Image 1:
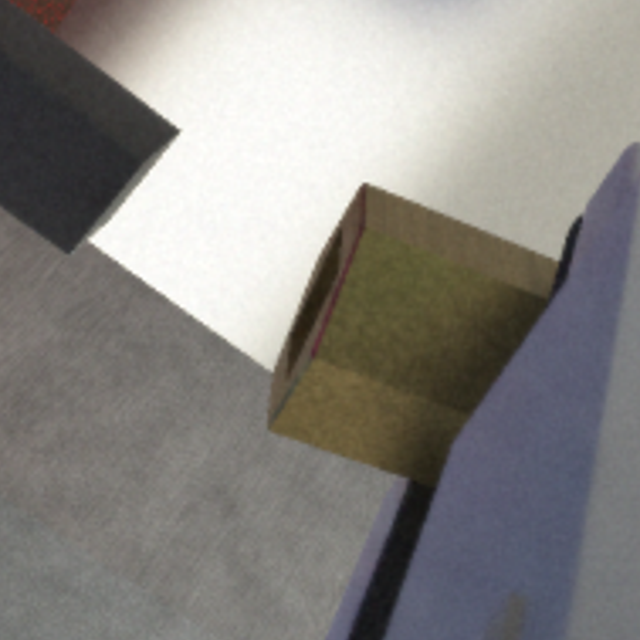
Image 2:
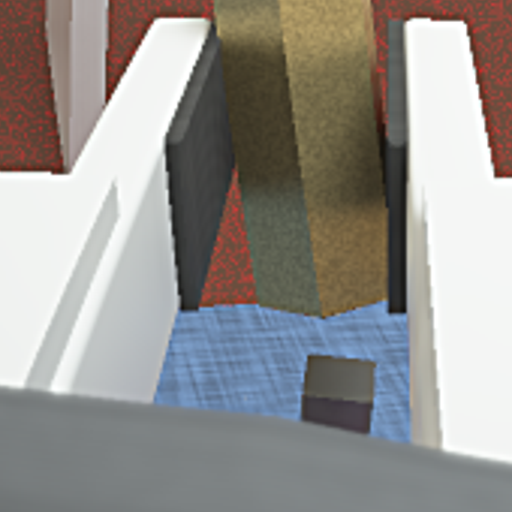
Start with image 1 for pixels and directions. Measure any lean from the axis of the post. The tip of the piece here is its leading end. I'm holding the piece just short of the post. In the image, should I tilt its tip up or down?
Up
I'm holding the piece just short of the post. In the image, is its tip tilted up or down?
Down
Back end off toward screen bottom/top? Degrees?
Toward screen top, 16.2°
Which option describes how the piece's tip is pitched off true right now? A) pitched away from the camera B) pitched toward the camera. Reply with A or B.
B
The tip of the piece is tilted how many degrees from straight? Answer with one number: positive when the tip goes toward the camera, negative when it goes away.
+4.4°
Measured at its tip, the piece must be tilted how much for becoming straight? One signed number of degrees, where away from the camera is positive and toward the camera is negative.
+4.4°
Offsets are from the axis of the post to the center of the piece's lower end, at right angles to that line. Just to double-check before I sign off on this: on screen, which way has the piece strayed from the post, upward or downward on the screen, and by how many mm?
Upward, 1.6 mm
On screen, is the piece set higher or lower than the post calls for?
higher
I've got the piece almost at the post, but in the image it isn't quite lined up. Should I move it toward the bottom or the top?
bottom
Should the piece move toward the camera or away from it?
away
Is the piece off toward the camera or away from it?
toward
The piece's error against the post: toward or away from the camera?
Toward
